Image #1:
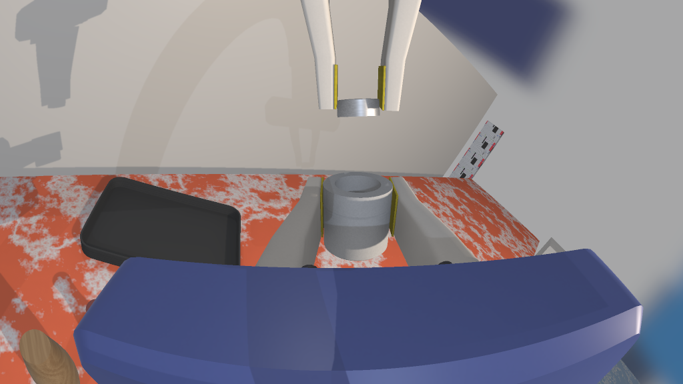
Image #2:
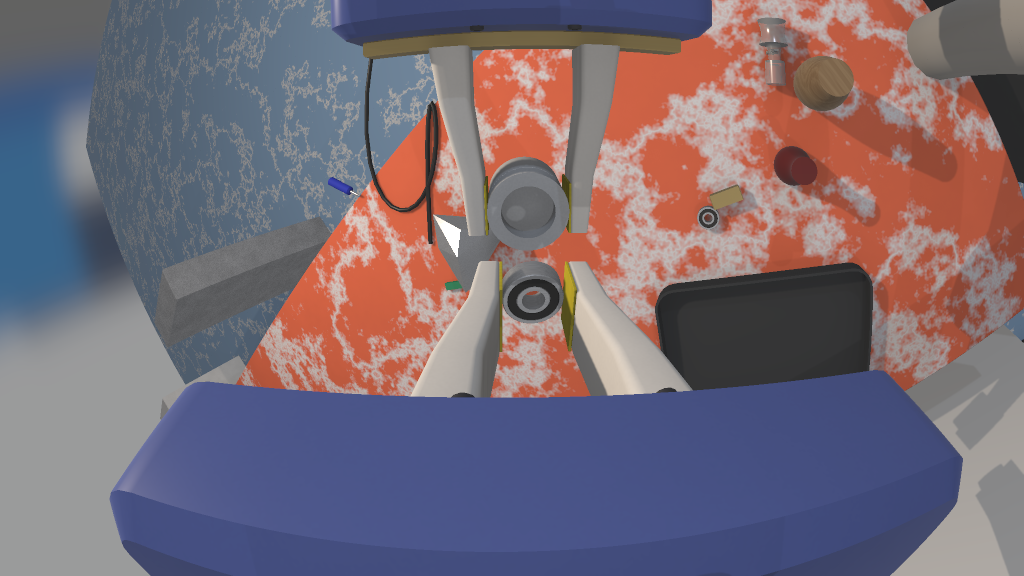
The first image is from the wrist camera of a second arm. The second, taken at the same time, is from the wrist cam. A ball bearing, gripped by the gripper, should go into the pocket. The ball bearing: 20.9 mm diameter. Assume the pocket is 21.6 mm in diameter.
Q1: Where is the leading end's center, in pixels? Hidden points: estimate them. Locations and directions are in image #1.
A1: (358, 116)

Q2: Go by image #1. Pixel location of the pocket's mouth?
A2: (357, 183)

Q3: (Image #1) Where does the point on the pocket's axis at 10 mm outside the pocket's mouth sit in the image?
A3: (358, 162)

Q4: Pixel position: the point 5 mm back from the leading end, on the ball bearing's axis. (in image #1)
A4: (358, 106)

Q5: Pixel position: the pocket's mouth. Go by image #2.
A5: (528, 212)

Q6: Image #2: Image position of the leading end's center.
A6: (530, 286)

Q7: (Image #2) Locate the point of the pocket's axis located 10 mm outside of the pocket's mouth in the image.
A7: (529, 221)

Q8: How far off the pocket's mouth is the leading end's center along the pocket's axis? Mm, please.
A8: 28.7 mm

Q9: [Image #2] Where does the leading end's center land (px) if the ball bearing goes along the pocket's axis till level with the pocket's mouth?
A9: (526, 253)

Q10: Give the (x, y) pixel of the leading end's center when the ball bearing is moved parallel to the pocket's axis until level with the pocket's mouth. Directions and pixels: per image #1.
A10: (357, 171)

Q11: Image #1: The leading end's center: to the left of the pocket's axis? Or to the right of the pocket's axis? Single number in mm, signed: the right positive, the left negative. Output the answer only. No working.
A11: -0.6

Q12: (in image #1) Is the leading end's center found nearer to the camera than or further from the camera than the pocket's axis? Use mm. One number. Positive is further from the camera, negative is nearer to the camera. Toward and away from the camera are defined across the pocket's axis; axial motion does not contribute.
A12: 17.5

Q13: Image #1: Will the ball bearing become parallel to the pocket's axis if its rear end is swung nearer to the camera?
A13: Yes

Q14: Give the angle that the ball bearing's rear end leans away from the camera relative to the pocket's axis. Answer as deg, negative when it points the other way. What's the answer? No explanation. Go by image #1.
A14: 8

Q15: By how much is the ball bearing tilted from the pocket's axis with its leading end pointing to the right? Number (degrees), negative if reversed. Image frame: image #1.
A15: 4

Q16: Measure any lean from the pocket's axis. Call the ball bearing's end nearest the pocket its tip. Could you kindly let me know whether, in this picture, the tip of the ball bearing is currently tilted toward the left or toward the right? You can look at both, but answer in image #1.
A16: The tip is tilted toward the right.

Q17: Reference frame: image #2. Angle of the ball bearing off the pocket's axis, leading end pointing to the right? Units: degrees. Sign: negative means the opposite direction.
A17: -2
